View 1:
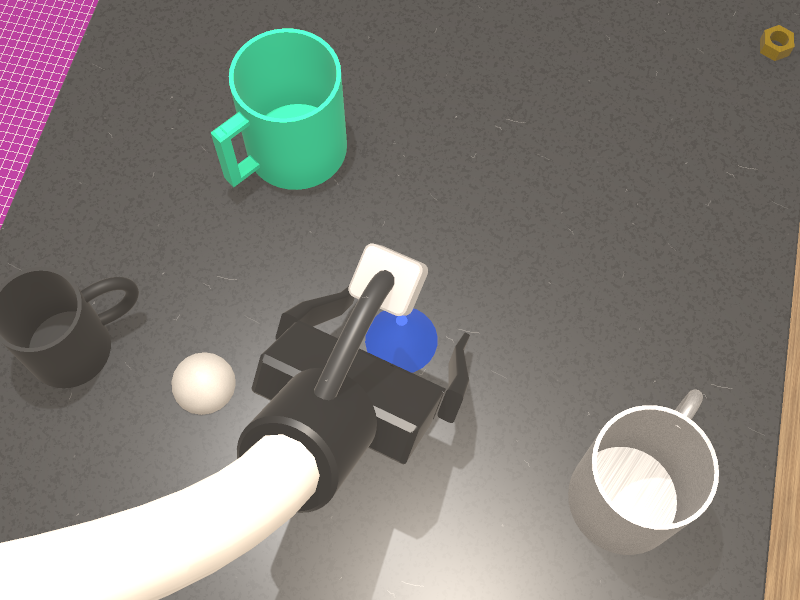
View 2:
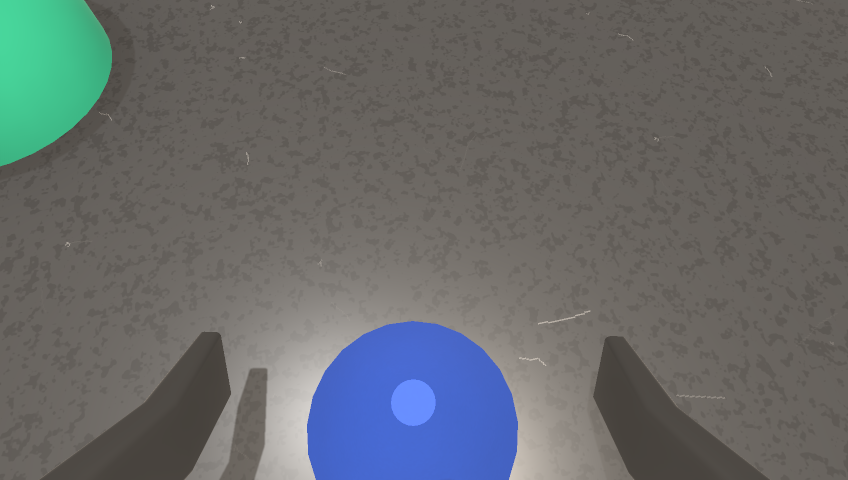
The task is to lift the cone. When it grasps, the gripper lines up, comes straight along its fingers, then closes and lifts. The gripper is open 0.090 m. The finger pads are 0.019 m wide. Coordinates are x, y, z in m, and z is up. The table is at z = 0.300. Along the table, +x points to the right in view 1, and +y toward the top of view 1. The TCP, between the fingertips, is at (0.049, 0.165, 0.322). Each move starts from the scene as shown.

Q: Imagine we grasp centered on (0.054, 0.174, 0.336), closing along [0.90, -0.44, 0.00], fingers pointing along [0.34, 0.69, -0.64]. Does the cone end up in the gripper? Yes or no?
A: No

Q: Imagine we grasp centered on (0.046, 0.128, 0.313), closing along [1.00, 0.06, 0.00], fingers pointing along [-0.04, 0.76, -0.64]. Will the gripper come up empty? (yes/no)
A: yes
